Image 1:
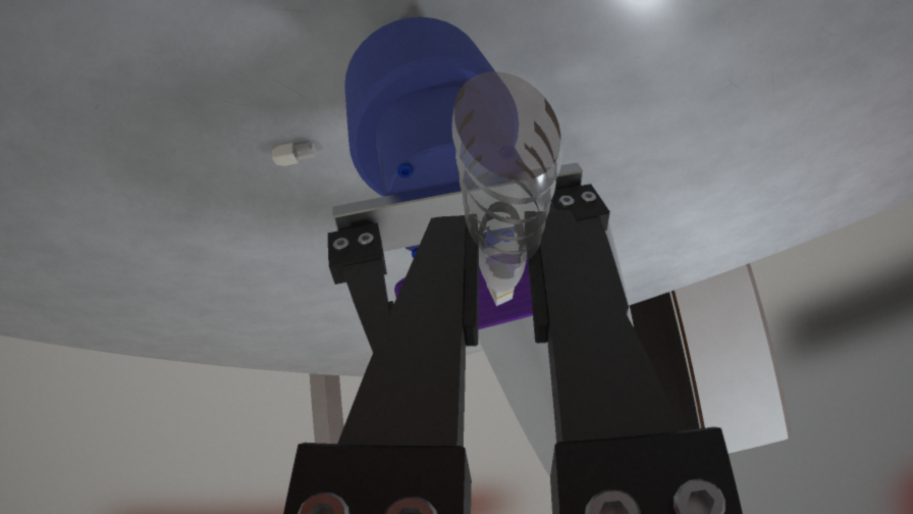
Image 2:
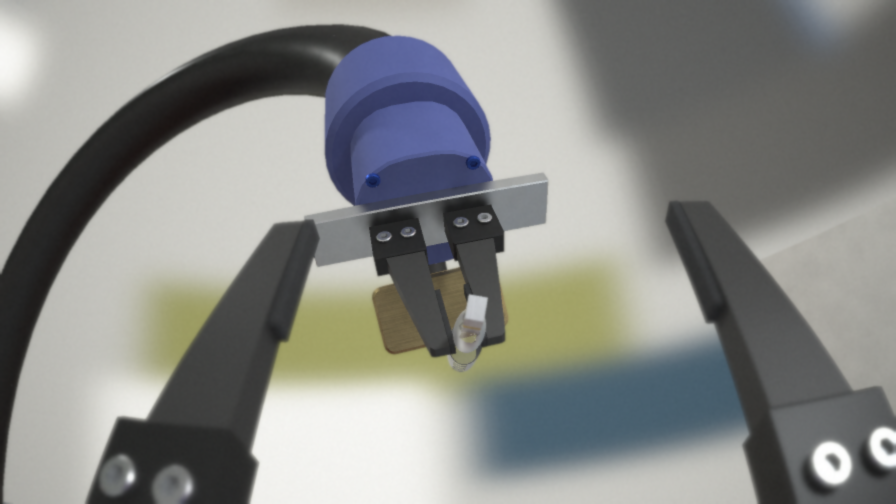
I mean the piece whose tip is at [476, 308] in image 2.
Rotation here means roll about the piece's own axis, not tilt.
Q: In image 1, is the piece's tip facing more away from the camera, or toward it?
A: away
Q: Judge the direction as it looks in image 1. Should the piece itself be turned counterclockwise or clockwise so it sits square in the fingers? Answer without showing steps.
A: clockwise
